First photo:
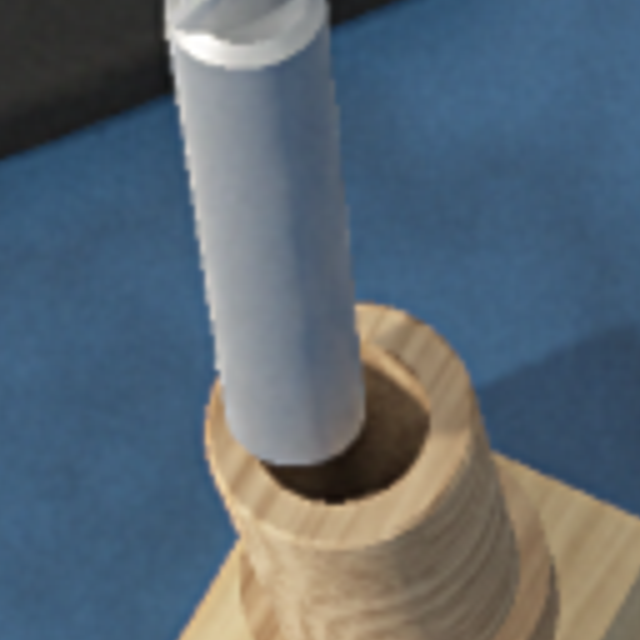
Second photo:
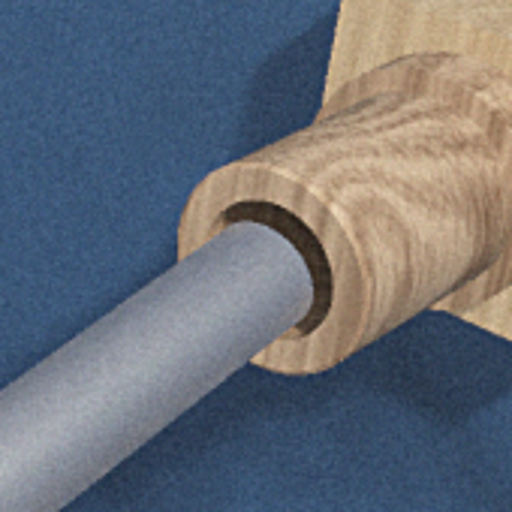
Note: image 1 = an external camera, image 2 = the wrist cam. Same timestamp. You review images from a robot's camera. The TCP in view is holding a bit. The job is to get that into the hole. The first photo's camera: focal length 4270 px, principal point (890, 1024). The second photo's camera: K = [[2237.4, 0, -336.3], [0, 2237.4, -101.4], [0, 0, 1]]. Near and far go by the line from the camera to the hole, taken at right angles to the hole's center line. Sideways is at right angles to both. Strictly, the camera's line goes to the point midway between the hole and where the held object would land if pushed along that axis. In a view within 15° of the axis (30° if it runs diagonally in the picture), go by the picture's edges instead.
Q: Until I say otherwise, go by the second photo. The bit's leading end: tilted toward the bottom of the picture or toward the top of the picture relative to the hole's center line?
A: Up

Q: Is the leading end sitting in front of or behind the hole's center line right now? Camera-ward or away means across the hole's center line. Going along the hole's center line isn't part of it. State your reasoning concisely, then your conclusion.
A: The second photo: leading end at (269, 268), hole at (267, 270)
The first photo: leading end at (296, 415), hole at (340, 421)
Let g be the gap along the axis, d the offset away from the second photo's camera, and s the offset downward in the second photo
s ≈ 0.0 mm
In the second photo it looks -0.2 mm out along the axis: 0.61 g + 0.79 d = -0.2
In the first photo it looks -2.4 mm across the axis (right is positive): 1.0 d - 0.01 s = -2.4
Solving: g = 2.8 mm, d = -2.4 mm
Answer: In front

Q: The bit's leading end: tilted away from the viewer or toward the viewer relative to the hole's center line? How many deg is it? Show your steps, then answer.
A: If it were straight, the bit would be seen about 38° from end-on
It's seen about 46° from end-on
Its back end leans 46 - 38 = 8° away from the viewer, so its leading end points toward the viewer
Answer: 8° toward
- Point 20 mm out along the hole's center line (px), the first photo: (286, 271)
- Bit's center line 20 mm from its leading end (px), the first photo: (272, 220)
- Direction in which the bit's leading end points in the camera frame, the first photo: [-0.05, 0.44, 0.90]
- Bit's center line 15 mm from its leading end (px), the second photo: (151, 357)
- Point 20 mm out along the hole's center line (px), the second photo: (117, 351)
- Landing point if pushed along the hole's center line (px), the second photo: (289, 257)
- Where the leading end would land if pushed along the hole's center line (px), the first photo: (304, 434)

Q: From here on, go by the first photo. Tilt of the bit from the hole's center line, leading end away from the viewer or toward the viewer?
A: Toward

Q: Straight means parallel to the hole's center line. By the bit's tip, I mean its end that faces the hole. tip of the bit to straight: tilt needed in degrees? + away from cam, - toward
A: +6°
